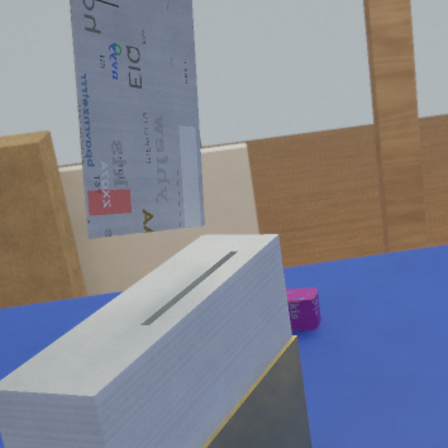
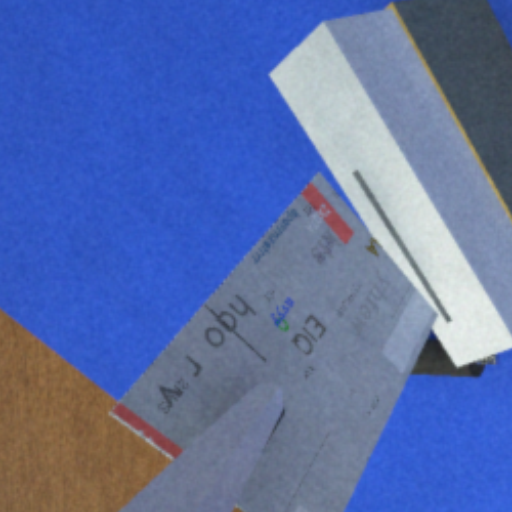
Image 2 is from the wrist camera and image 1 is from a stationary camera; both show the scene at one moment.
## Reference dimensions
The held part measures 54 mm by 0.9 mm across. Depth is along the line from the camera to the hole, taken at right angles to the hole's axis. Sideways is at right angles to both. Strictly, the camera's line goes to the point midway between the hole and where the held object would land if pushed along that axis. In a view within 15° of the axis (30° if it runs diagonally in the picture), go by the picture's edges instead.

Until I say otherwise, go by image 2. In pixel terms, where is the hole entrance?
(404, 249)

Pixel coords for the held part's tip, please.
(382, 248)

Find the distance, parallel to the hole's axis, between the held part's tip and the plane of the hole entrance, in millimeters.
17 mm

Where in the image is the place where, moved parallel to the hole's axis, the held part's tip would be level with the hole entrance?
(411, 228)

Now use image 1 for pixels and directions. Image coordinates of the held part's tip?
(152, 231)

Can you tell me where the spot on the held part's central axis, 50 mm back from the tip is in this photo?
(140, 36)

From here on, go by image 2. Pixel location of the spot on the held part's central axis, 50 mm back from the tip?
(305, 370)

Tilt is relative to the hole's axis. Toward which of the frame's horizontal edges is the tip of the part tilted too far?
Toward the top edge

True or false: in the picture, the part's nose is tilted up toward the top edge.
True

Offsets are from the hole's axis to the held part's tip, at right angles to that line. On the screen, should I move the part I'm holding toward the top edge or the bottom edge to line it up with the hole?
bottom

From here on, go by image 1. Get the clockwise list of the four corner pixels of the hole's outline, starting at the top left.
(140, 324), (231, 250), (238, 250), (149, 325)

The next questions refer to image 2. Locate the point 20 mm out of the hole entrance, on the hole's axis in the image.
(370, 275)

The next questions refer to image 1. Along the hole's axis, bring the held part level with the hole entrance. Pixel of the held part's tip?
(164, 290)

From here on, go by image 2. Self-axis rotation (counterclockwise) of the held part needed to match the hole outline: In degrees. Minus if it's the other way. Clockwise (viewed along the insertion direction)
3

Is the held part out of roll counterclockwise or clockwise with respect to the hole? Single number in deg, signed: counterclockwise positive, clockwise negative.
-3

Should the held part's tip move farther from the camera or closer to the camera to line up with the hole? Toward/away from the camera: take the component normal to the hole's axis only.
Farther

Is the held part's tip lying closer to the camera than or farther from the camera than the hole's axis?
Closer

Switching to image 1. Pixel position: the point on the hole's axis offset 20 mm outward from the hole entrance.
(182, 213)

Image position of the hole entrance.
(194, 284)

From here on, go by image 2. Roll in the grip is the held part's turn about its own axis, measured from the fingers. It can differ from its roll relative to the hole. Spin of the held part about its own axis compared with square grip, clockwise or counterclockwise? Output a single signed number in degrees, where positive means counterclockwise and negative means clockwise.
32

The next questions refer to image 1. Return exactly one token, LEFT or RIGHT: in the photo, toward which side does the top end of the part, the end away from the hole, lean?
RIGHT

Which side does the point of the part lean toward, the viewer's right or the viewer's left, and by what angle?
The viewer's left, 7°
